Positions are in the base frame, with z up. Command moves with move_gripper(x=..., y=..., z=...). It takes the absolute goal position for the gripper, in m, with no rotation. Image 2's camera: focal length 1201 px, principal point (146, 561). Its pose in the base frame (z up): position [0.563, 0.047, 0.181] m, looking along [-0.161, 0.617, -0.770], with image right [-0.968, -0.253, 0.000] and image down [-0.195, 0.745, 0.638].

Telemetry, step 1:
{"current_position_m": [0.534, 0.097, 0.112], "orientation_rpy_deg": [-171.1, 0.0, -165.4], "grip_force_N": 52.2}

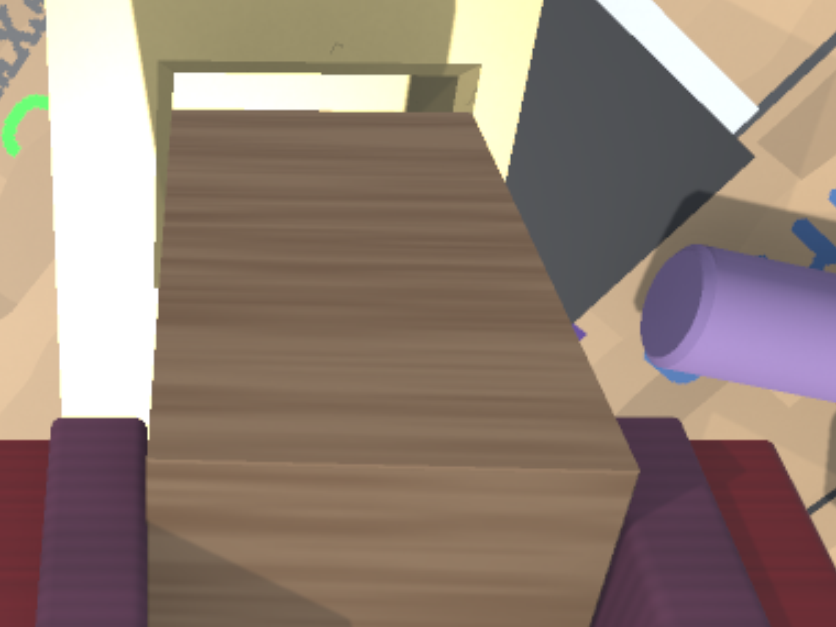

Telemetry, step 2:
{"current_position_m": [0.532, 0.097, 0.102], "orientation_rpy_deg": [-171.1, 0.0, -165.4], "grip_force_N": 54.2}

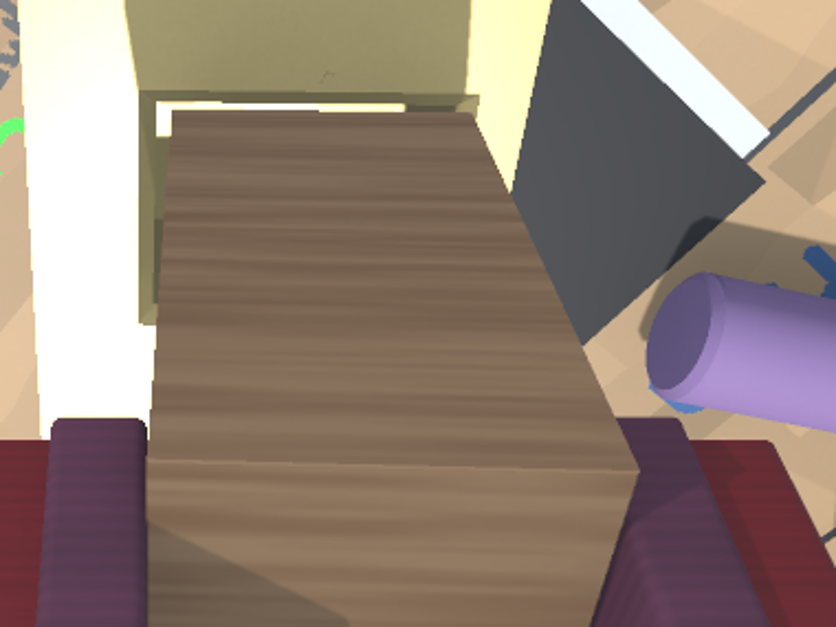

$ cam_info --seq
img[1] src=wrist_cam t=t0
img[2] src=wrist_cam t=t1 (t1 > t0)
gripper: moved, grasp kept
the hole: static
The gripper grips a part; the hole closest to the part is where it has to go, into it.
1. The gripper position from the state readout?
[0.532, 0.097, 0.102]

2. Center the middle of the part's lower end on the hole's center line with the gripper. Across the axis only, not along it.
move_gripper(x=0.533, y=0.099, z=0.102)
